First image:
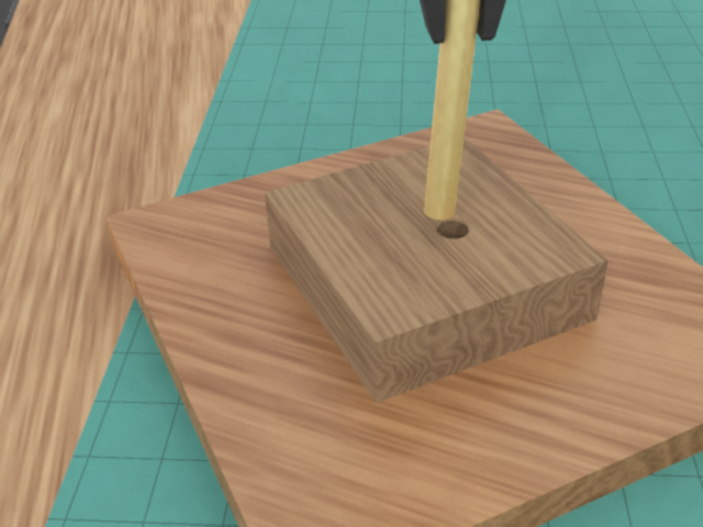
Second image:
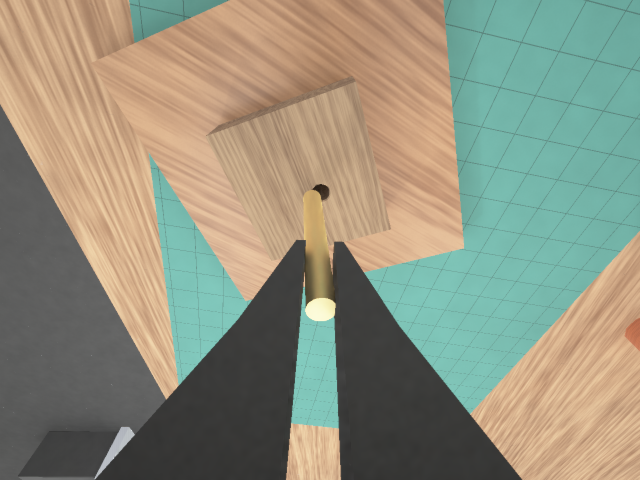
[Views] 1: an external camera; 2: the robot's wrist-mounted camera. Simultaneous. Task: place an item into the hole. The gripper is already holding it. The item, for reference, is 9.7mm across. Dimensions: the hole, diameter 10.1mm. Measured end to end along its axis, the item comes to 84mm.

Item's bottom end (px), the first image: (439, 211)
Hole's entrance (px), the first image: (453, 228)
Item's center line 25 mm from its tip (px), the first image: (447, 140)
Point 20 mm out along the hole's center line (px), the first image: (455, 175)
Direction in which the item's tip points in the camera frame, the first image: [-0.03, 0.81, 0.58]
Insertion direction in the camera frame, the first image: [0.03, 0.78, 0.62]
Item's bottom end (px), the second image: (312, 198)
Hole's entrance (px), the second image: (320, 192)
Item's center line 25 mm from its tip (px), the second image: (313, 219)
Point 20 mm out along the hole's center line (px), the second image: (320, 209)
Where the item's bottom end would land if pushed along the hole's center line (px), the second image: (312, 192)
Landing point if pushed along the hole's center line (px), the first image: (438, 229)
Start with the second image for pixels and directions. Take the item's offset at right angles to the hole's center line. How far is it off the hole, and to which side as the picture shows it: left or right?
5 mm to the left
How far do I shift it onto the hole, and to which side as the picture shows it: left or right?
5 mm to the right
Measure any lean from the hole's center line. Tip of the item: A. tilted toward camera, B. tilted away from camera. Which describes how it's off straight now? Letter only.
B
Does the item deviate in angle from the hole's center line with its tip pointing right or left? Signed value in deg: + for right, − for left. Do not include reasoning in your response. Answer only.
-3.8
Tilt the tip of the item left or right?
Right
